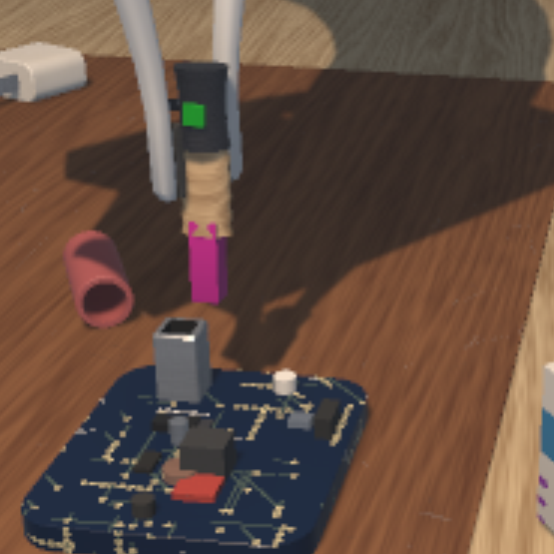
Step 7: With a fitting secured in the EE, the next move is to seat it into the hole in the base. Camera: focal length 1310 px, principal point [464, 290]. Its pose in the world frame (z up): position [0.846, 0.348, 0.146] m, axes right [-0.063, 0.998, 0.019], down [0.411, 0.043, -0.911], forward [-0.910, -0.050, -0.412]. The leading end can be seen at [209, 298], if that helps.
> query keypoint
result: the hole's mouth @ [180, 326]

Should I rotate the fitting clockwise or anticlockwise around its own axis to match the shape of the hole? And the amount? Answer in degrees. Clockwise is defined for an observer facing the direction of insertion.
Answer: Can't tell exactly from this view: probably between 39 degrees clockwise and 11 degrees anticlockwise. A closer look or another angle would help.
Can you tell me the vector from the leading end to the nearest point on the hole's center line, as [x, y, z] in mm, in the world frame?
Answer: [-0.4, -7.0, 0.0]
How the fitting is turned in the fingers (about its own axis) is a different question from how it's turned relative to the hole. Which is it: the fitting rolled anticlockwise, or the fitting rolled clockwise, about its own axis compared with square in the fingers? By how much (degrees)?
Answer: Can't tell exactly from this view: probably between 8 degrees anticlockwise and 58 degrees anticlockwise. I'd look again from closer, or from another side.
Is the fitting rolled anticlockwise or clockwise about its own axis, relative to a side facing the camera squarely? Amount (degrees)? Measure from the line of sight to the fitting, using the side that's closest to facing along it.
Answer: Hard to tell from this view: somewhere between 53 degrees clockwise and 4 degrees clockwise. I'd look again from closer, or from another side.
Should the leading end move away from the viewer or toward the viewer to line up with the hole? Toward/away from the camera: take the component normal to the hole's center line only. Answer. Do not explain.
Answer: Away
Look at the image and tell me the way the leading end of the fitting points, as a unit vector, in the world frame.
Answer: [0.08, -0.01, -1.00]
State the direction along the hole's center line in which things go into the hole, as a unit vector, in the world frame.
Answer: [0.00, 0.00, -1.00]
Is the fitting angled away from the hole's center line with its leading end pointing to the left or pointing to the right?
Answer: Left
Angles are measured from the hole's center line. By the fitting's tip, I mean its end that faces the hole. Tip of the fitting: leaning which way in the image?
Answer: Left
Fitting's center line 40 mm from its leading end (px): [202, 111]
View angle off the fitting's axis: 70 degrees
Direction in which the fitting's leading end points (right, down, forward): [-0.03, 0.94, 0.34]
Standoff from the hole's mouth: 7.3 mm
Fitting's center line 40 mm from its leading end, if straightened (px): [197, 115]
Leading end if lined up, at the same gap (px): [177, 296]
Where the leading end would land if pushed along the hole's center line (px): [212, 329]
